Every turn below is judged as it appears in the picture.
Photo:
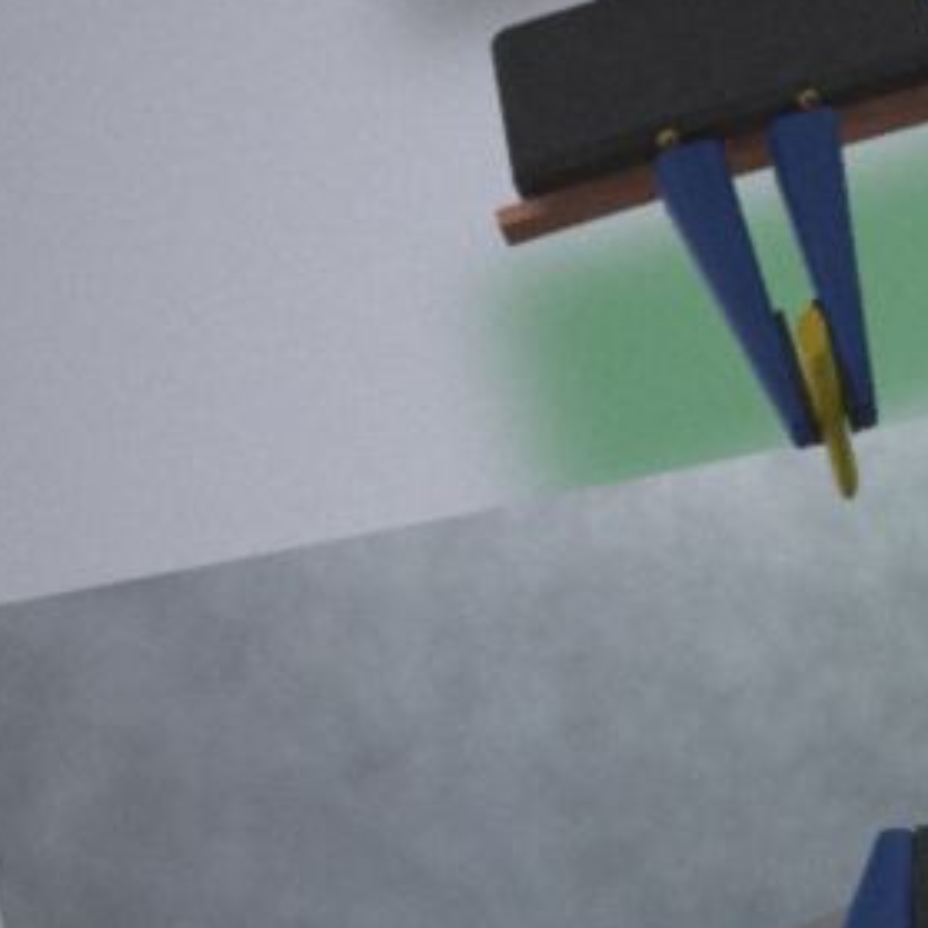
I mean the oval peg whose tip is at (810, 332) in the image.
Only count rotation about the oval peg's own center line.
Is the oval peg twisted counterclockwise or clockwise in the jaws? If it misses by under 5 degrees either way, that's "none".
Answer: clockwise
